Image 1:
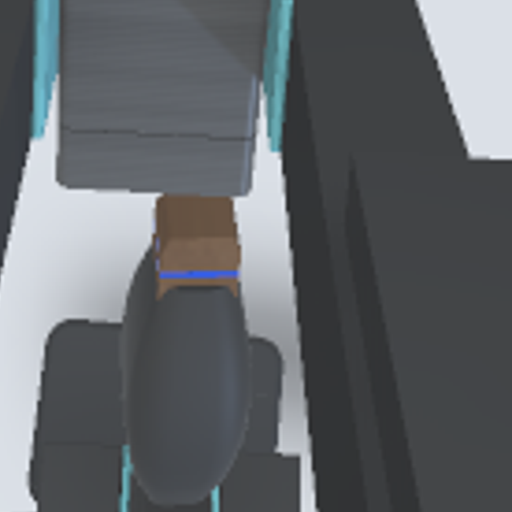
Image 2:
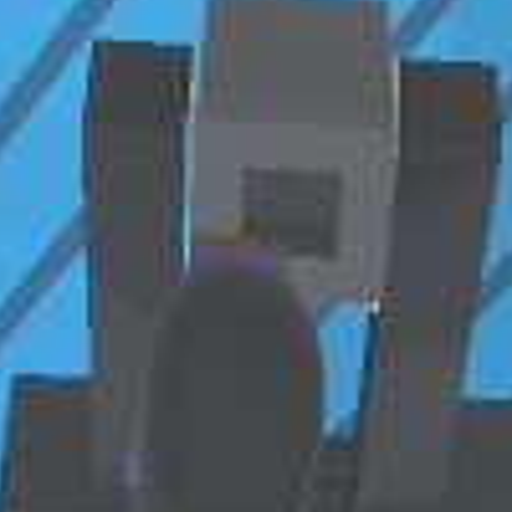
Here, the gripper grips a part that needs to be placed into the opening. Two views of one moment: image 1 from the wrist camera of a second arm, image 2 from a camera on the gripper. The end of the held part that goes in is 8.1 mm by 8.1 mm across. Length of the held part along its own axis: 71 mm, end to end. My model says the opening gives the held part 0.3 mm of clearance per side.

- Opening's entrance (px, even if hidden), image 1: x=157, y=127
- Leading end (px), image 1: x=198, y=214
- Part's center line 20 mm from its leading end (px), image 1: x=186, y=349
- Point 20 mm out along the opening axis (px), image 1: x=148, y=275
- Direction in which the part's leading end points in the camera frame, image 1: [0.08, -0.86, -0.51]
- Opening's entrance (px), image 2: x=290, y=214
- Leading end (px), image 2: x=233, y=269
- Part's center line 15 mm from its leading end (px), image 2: x=229, y=372
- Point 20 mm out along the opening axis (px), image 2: x=288, y=339
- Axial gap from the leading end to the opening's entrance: 13.2 mm
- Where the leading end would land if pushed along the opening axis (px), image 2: x=238, y=190
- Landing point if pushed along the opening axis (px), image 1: x=207, y=115
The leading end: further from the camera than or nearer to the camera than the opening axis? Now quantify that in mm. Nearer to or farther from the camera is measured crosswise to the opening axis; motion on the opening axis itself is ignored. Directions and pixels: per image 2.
Nearer, 2.2 mm
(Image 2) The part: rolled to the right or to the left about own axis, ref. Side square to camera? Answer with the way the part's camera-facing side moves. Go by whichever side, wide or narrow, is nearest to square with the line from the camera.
Right
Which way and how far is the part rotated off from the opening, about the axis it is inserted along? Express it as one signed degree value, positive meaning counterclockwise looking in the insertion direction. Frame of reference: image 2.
-6°
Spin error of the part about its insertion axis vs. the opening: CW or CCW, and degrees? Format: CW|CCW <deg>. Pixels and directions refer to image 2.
CW 6
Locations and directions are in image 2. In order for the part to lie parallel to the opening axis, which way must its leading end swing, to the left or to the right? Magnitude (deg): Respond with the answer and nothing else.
Right, 1 degree
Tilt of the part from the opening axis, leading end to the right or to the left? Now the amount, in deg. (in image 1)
Right, 1 degree
